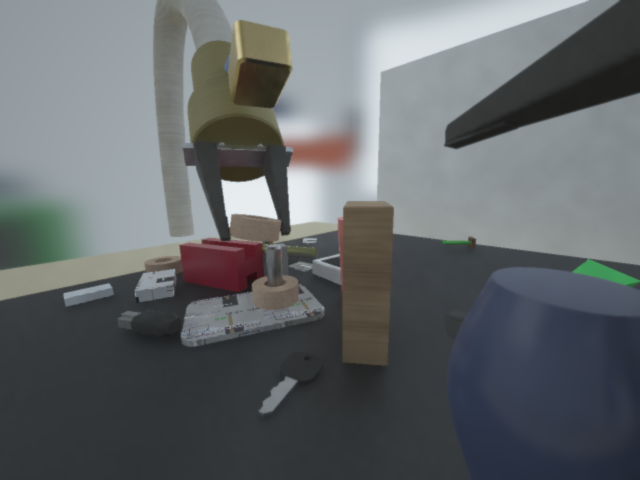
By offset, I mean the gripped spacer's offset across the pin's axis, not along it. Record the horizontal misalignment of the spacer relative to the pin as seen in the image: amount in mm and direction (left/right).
14.8 mm left
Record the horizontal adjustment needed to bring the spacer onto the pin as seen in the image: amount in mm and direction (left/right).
14.8 mm right
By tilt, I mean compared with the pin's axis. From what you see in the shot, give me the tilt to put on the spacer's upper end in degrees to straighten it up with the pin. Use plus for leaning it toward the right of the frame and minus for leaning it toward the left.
-10°
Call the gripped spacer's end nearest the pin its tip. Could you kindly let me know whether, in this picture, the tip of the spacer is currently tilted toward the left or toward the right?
The tip is tilted toward the left.
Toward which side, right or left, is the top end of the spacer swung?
right
